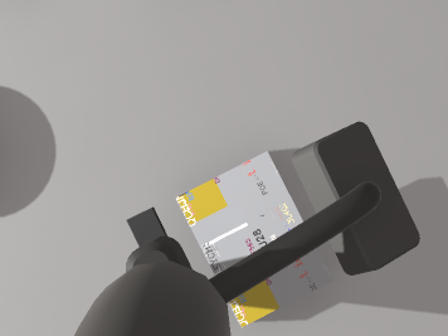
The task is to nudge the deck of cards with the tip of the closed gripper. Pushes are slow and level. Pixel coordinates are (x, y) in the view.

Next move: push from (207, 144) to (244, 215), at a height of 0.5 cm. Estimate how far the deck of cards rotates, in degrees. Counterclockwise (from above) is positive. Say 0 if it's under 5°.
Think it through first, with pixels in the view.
In the view, it goes mostly down.
The center of mass is at (254, 237).
The push's line passes through the center of mass.
Pushing down, through the center of mass, slides it with almost no turn.
Answer: 0
